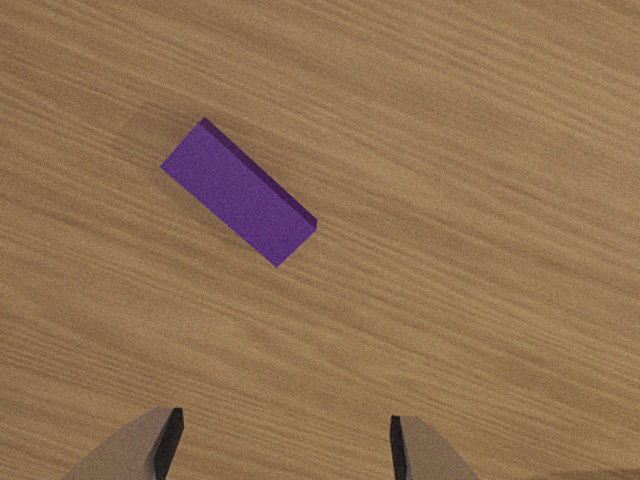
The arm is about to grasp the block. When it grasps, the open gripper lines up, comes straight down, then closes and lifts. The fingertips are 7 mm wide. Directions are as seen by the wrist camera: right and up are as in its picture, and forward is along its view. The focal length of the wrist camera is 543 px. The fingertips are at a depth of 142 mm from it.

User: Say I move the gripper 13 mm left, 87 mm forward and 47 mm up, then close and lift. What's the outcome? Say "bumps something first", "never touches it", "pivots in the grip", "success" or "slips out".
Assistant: slips out

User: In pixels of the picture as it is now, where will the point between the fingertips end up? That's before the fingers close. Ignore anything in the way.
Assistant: (269, 241)

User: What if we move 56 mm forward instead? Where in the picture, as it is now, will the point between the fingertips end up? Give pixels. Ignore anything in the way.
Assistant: (295, 369)

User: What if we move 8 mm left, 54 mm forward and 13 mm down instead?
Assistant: (274, 408)
